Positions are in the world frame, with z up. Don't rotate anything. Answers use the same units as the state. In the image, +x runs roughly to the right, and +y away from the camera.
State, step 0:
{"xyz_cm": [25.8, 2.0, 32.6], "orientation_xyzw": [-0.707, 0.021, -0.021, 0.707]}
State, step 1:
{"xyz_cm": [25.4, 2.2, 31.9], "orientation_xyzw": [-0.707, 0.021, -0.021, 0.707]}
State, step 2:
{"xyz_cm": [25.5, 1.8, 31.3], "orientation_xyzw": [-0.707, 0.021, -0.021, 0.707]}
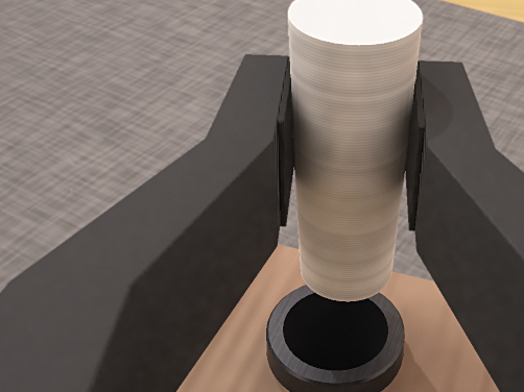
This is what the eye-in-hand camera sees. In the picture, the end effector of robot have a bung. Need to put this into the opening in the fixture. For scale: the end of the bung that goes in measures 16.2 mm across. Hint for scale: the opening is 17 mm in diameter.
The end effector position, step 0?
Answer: [25.8, 2.0, 32.6]
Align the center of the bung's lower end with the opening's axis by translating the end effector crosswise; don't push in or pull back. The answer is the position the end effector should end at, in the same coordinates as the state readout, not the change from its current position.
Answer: [25.3, 1.3, 31.3]
